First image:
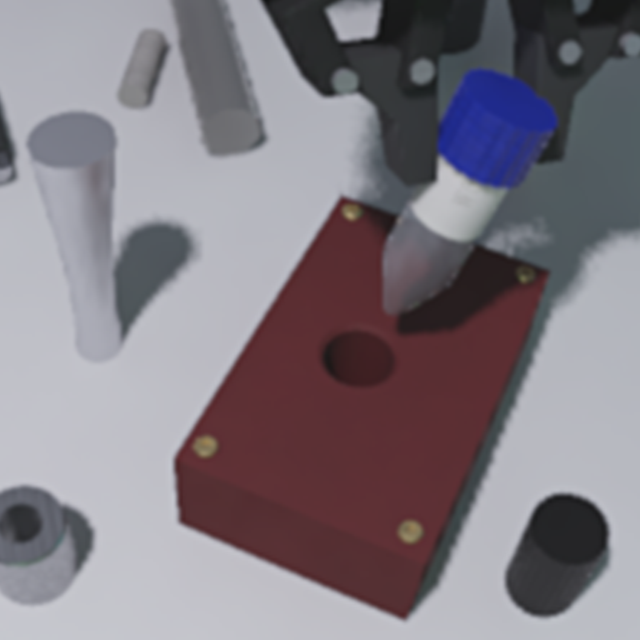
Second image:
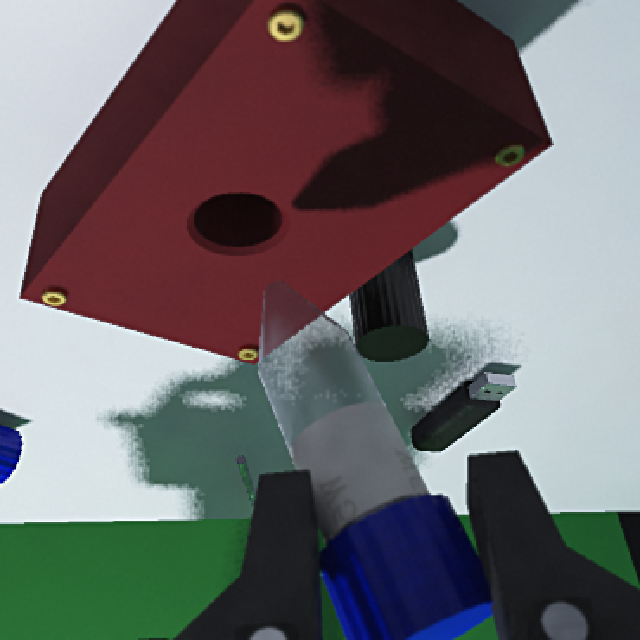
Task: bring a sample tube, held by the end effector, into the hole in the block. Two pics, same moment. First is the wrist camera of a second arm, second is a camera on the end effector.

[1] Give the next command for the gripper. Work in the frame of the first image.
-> Tilt the sample tube's tail end 16 deg to the left and 9 deg toward the viewer, pivoting on its tip. Shift the sample tube 5.8 mm to the left and 2.5 mm toward the viewer. Then slide it straight in.
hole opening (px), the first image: (359, 354)
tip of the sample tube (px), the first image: (392, 309)
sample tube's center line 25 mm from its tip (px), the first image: (438, 228)
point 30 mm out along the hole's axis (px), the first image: (372, 267)
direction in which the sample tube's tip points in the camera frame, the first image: [-0.32, 0.63, 0.71]
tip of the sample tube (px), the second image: (274, 288)
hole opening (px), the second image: (238, 226)
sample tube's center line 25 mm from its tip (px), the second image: (328, 409)
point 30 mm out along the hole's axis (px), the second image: (239, 368)
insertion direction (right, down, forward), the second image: [-0.07, -0.78, 0.62]
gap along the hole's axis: 14.7 mm
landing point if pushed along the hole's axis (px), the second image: (271, 223)
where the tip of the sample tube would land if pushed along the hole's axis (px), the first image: (385, 350)
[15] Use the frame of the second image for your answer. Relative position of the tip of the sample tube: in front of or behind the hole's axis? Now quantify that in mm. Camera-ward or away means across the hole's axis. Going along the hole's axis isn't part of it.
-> 0.4 mm in front
